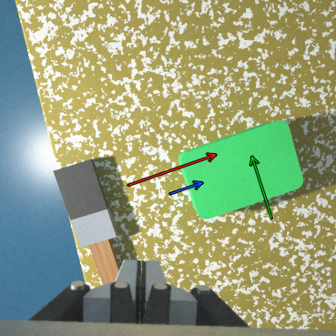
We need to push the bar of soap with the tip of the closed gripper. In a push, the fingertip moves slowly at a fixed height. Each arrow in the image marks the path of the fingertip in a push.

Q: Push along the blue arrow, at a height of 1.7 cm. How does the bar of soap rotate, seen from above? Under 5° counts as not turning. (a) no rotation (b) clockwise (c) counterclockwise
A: a

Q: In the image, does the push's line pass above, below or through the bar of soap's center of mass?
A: Through it

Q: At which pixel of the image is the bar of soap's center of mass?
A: (238, 169)

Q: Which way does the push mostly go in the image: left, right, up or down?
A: right

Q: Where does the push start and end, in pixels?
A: From (170, 193) to (201, 182)
